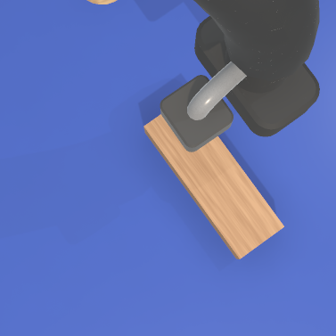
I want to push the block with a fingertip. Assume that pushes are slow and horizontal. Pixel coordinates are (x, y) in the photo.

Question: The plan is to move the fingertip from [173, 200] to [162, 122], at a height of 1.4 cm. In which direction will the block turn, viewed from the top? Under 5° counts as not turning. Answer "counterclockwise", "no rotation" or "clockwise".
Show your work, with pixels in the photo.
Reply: In the photo, it goes mostly up.
The center of mass is at [212, 178].
The push's line passes left of the center of mass.
Pushing up, left of the center of mass, turns it clockwise.
Answer: clockwise
